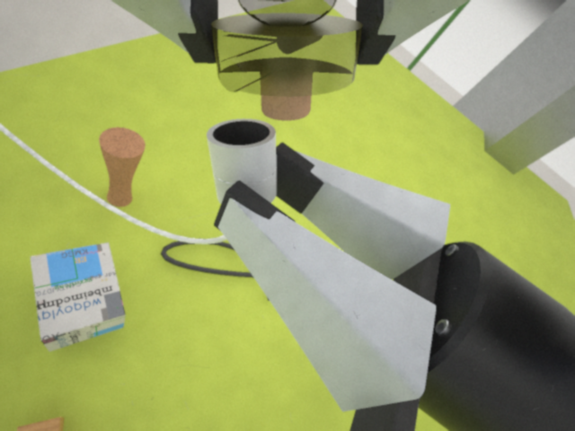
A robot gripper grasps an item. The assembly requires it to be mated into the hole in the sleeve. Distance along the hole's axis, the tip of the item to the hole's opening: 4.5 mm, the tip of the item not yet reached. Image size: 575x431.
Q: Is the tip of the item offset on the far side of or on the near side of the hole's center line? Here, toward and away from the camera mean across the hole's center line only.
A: far side
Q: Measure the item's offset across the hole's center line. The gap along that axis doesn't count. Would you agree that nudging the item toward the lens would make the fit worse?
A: No
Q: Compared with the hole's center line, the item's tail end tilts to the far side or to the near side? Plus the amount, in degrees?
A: 0°
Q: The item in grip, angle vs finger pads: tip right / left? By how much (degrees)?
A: 0°
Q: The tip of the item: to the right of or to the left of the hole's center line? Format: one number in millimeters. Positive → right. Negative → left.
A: 15
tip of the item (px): (285, 111)
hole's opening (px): (241, 132)
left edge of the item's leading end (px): (262, 111)
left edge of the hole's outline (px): (212, 132)
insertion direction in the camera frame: [-0.01, 0.76, 0.65]
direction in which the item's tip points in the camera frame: [-0.01, 0.76, 0.65]
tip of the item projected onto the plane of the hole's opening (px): (285, 123)
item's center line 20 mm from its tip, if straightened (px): (286, 46)
